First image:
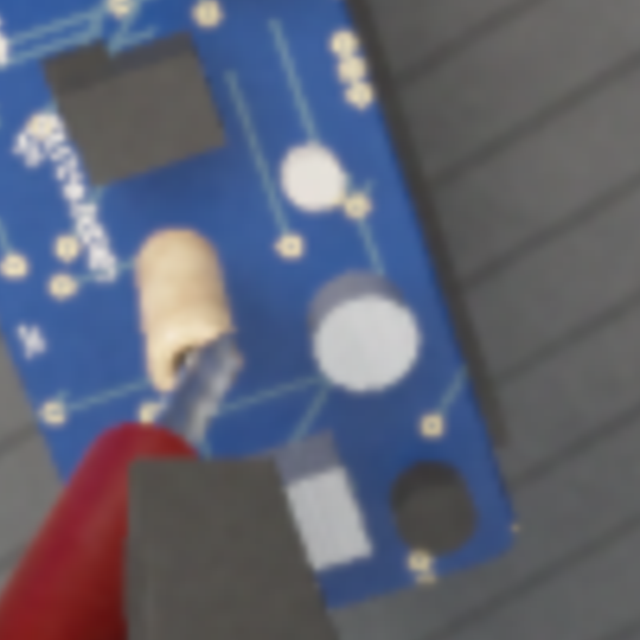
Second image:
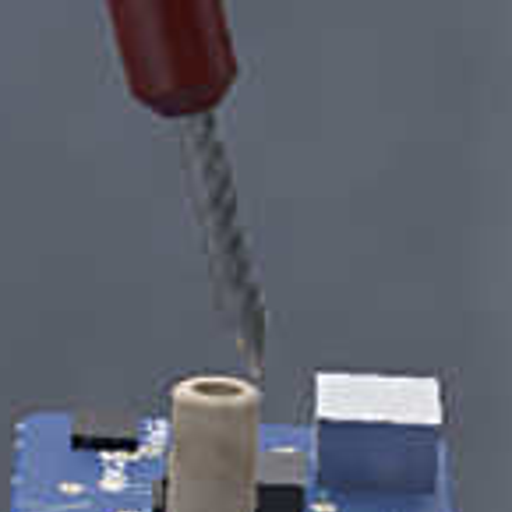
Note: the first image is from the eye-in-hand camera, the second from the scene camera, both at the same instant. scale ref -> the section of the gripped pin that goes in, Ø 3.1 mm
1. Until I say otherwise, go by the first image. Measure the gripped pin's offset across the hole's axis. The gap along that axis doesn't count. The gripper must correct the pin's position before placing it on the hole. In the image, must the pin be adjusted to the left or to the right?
To the left
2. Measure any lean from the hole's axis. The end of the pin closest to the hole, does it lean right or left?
It leans right.
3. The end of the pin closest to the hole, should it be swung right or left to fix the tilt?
It should be swung left.
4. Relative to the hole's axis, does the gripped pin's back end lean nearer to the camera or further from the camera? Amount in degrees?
8 degrees nearer
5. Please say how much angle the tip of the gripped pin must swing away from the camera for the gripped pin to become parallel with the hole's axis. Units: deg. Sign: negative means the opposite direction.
-8
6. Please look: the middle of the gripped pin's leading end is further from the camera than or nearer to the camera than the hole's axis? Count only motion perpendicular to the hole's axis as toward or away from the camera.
nearer
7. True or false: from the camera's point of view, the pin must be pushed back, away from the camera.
True
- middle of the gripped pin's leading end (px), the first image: (229, 333)
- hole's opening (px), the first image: (195, 366)
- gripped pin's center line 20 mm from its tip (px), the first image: (150, 476)
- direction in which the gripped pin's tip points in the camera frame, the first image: [0.29, -0.22, 0.93]
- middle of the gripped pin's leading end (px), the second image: (260, 380)
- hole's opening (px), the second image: (217, 389)
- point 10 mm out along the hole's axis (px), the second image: (225, 248)
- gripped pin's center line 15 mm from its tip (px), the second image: (206, 168)
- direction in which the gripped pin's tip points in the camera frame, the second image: [0.23, 0.95, 0.22]
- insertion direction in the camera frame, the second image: [-0.08, 0.92, 0.37]
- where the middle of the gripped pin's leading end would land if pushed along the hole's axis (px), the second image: (260, 383)
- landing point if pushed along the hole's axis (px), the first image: (228, 331)
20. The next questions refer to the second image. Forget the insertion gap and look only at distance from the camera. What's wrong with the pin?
Too far from the camera.
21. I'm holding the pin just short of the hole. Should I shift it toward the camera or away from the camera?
I should shift it toward the camera.
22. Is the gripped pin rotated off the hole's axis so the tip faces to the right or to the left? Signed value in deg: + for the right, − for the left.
17
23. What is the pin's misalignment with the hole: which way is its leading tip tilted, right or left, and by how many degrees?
Right, 17 degrees
